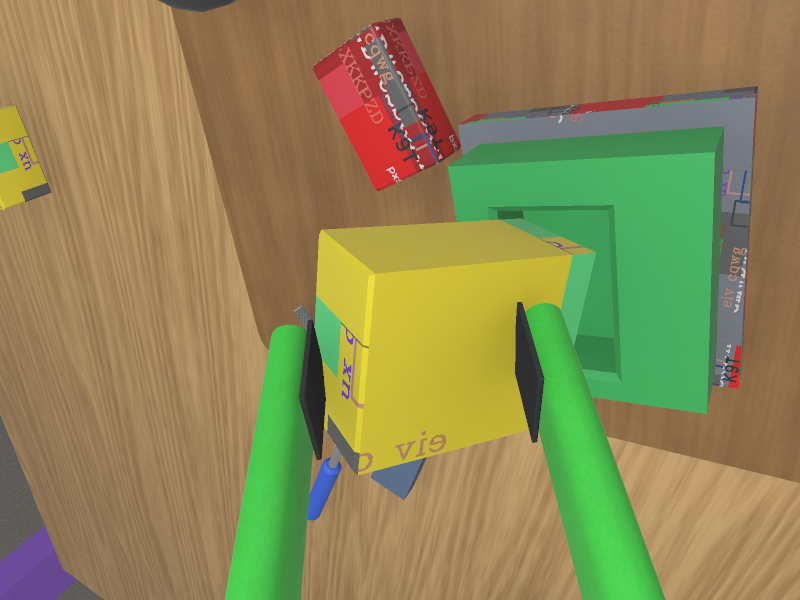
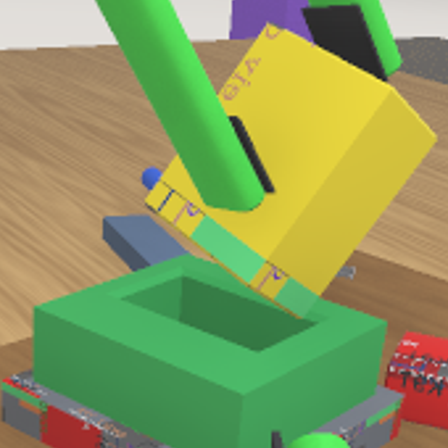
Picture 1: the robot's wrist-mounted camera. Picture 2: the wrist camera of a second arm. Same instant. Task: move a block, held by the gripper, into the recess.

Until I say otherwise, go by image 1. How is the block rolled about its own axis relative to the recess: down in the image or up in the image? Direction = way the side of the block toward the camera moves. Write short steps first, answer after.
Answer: Across its leading end, its midline runs from (525, 392) to (558, 237)
Matched to the recess, that would run from (535, 398) to (547, 233)
So it's rolled about 10° down in the image
=> Down
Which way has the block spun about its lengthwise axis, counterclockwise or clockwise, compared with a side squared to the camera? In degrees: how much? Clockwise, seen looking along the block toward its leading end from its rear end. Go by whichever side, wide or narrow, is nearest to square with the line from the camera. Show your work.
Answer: Across its leading end, its midline runs from (525, 392) to (558, 237)
Square to the camera, that would run from (555, 404) to (526, 235)
So it's rolled about 31° clockwise
=> 31° clockwise
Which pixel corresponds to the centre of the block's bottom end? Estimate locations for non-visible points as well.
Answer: (541, 319)
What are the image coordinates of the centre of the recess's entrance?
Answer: (555, 296)
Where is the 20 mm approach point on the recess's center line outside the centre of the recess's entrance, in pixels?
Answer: (533, 330)
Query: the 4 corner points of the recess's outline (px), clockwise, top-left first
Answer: (494, 213), (606, 212), (614, 376), (514, 364)
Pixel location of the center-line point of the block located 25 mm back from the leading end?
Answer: (466, 330)
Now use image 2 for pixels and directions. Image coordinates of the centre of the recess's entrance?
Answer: (216, 305)
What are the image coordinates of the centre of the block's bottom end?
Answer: (220, 261)
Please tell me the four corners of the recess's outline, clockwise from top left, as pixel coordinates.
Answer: (115, 293), (183, 269), (321, 317), (256, 348)
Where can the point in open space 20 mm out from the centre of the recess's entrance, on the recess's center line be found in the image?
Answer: (222, 240)
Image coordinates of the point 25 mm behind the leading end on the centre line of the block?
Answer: (273, 188)
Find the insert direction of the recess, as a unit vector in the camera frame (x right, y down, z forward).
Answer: [-0.05, 0.88, 0.47]
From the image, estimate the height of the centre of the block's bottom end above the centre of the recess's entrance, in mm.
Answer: 13.5
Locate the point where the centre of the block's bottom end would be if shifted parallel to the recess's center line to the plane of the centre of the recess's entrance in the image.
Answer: (216, 305)
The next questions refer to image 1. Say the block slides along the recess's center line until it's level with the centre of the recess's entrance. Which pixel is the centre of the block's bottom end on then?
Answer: (555, 296)
